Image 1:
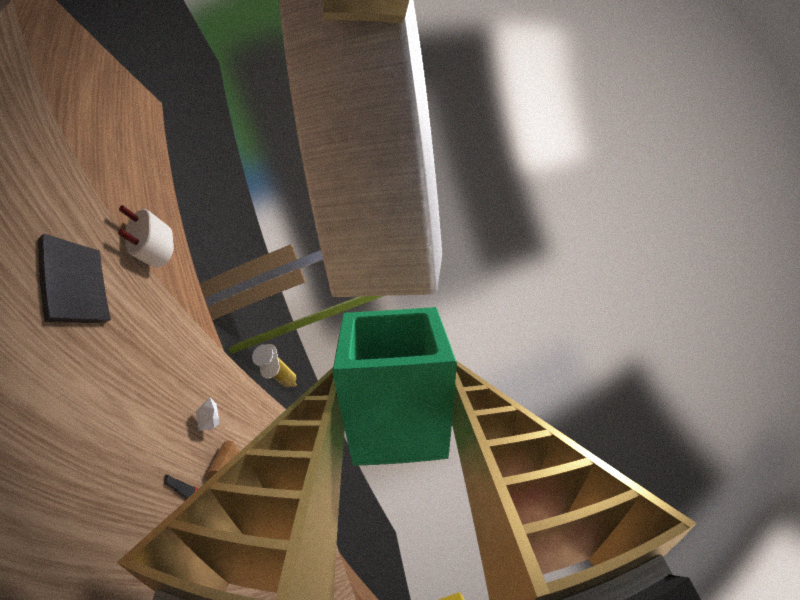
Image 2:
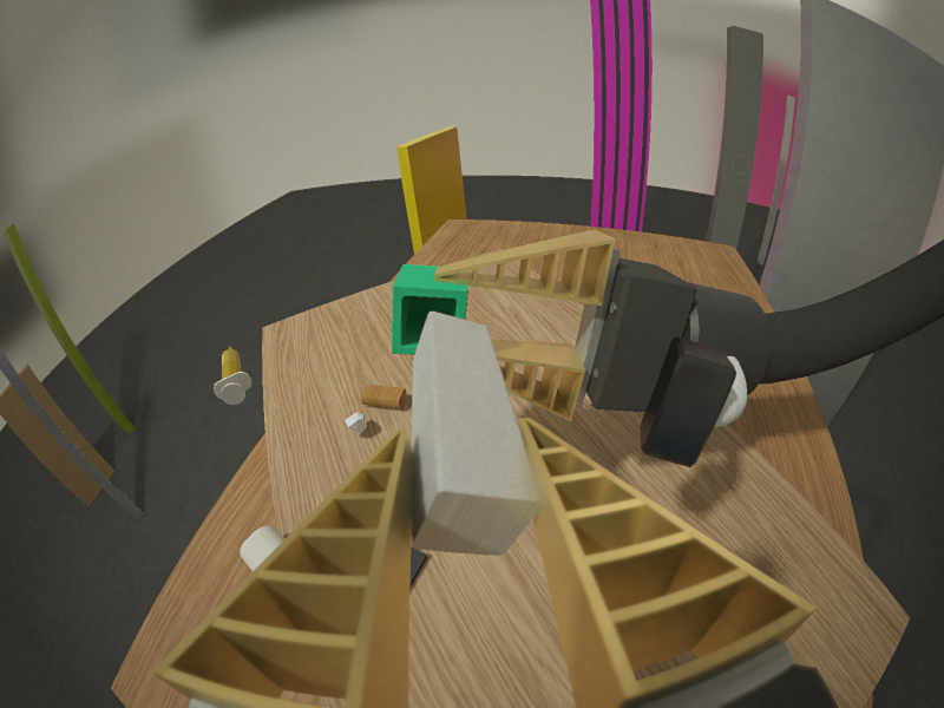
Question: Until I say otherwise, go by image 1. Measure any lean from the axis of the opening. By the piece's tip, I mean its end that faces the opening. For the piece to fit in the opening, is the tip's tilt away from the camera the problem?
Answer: Yes
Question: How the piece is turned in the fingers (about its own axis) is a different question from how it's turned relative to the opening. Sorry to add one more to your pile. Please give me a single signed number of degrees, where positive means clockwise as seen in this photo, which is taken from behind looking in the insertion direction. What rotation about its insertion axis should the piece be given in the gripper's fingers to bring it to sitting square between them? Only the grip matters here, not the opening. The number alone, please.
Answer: -23
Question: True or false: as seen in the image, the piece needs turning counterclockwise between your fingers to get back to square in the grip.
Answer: True
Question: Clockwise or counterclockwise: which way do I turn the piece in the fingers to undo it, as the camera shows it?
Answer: counterclockwise
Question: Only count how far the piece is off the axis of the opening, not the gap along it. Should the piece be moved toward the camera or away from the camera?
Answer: away from the camera
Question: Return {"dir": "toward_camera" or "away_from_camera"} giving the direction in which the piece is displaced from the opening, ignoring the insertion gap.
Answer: {"dir": "toward_camera"}
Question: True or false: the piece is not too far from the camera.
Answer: True
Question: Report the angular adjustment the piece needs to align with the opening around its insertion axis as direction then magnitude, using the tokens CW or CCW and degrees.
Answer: CCW 14
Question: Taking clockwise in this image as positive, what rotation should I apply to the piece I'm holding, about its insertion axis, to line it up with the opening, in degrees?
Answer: -14°
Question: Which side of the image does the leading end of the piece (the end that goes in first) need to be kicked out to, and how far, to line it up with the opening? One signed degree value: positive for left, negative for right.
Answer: 5°
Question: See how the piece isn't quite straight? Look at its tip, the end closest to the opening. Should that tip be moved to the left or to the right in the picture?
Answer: Left
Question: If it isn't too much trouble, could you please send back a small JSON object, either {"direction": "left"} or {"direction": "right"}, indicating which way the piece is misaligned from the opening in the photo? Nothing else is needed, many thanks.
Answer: {"direction": "right"}
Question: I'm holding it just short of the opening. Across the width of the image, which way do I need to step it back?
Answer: To the left.
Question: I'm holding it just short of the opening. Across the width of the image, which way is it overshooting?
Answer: To the right.
